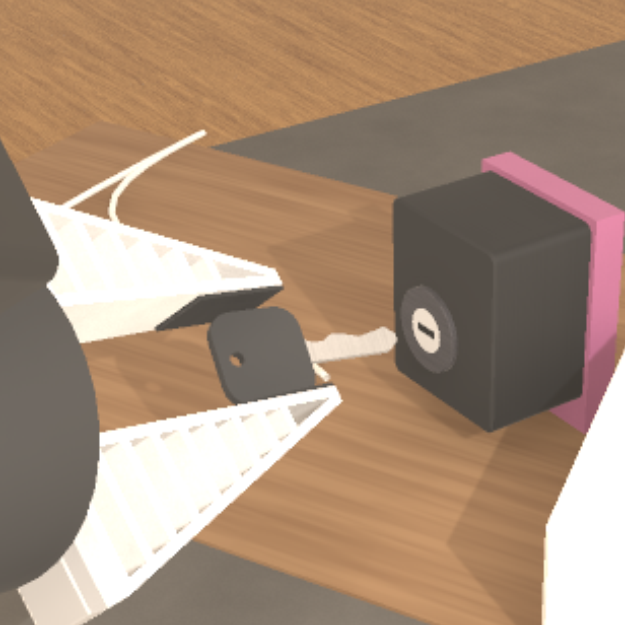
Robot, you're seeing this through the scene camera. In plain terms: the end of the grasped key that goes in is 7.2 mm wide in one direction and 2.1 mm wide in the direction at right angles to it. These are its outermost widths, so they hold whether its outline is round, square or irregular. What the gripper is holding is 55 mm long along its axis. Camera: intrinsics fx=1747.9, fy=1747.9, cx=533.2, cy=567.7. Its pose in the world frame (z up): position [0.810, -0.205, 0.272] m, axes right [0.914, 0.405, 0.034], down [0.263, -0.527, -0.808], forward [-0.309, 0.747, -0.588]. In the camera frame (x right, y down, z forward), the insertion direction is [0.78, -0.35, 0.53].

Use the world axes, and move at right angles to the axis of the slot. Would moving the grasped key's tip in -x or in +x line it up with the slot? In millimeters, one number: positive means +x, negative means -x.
-2.4

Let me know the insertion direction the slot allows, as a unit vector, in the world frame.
[0.45, 0.89, 0.00]

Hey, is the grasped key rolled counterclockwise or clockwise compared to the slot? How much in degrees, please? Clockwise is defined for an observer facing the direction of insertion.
Unclear from this view: somewhere between 50 degrees clockwise and 13 degrees clockwise. A closer look or another angle would help.

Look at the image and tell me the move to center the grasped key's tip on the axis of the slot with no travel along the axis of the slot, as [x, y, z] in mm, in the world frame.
[-2.4, 1.2, -2.9]

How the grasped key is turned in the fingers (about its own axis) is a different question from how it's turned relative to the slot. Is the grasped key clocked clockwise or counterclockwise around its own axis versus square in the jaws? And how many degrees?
Unclear from this view: probably between 23 degrees clockwise and 13 degrees counterclockwise. A closer look or another angle would help.

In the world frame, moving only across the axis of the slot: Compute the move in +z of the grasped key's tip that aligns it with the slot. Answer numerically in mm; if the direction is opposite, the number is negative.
-2.9

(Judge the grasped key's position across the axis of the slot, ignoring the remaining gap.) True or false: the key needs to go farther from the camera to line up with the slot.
True

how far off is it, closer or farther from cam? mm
closer, 3.8 mm

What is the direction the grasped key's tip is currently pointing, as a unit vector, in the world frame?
[0.51, 0.85, -0.14]

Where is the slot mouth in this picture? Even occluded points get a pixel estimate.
(426, 330)

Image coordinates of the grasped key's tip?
(394, 337)

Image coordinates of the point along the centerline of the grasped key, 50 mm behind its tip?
(233, 361)

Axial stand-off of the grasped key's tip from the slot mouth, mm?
12.9 mm

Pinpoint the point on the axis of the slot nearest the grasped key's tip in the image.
(388, 343)

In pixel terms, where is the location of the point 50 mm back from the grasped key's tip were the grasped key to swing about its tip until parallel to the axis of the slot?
(239, 391)

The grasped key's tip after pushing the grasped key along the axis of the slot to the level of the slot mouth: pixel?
(431, 325)
